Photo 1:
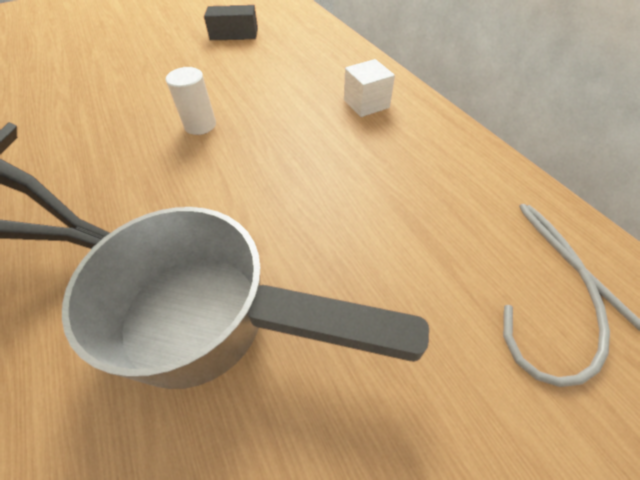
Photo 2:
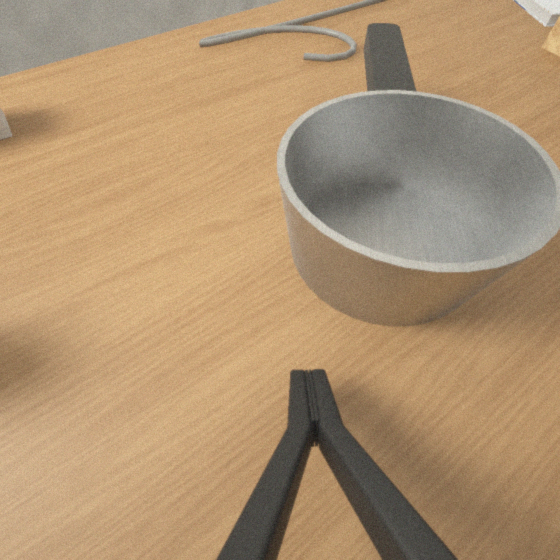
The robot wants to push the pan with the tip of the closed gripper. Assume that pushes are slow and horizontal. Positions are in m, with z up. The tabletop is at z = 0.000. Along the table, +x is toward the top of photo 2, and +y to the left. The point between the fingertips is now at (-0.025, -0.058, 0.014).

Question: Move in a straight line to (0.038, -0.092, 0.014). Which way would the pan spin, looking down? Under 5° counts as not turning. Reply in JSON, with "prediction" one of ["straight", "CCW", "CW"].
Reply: {"prediction": "straight"}

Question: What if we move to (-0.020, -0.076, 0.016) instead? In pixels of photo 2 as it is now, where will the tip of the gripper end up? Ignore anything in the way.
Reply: (352, 367)
